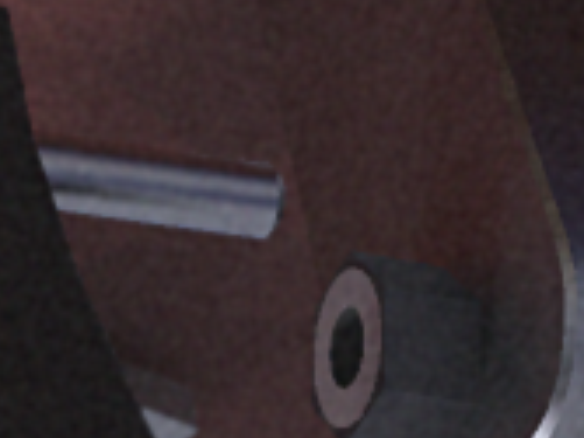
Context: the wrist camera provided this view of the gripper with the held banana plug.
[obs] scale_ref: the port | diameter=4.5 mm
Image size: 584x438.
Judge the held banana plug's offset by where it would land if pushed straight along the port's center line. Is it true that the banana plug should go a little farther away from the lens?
Yes

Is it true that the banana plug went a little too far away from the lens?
No

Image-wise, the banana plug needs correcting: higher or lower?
Lower

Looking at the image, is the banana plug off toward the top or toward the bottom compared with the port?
It's off toward the top of the image.

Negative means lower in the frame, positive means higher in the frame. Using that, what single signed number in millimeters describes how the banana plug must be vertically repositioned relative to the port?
-7 mm

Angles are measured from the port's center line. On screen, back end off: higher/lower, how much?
Lower, 2°
